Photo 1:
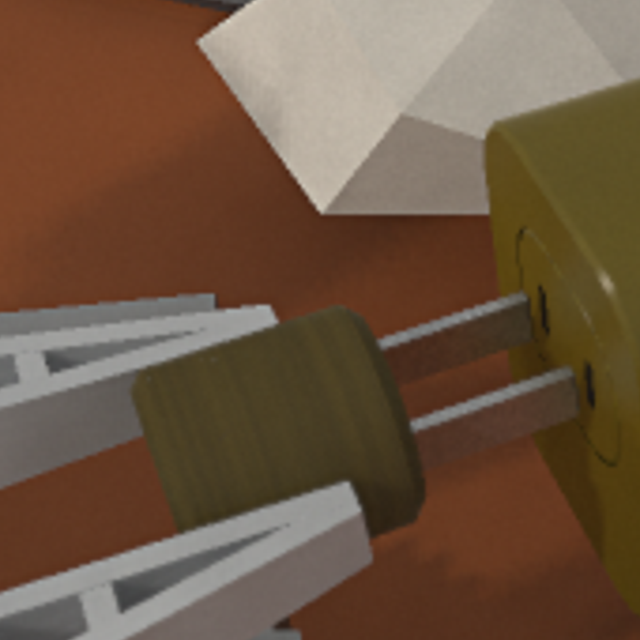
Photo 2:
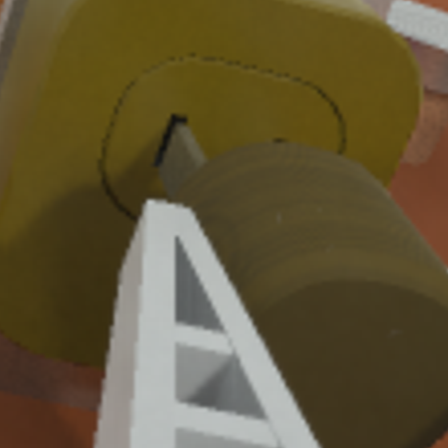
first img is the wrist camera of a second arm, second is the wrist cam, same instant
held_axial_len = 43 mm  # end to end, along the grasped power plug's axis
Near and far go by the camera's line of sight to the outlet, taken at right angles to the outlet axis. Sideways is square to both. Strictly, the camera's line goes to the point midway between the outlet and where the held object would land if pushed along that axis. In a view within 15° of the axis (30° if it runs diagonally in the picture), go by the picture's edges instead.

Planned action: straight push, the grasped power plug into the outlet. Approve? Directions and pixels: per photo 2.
Yes. It's lined up and straight, so guide it straight in.
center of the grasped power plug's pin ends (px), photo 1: (552, 351)
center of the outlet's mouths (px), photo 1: (566, 346)
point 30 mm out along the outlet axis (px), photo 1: (299, 439)
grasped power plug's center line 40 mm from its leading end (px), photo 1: (189, 478)
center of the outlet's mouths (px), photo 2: (222, 154)
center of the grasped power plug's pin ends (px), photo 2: (225, 160)
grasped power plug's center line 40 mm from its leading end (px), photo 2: (337, 363)
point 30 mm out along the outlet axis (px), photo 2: (297, 290)
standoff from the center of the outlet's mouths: 1.6 mm
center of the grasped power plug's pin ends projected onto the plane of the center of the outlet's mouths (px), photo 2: (221, 154)
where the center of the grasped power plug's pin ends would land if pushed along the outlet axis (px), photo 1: (566, 347)
